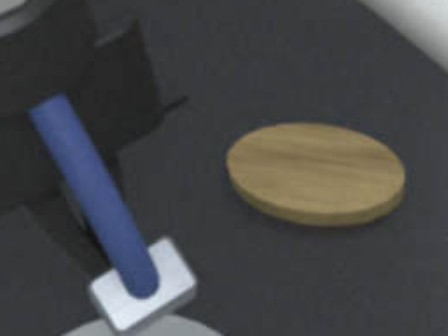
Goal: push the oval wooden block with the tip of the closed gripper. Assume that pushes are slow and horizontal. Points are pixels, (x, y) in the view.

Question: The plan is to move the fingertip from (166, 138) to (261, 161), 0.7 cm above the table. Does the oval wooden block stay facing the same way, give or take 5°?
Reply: Yes.
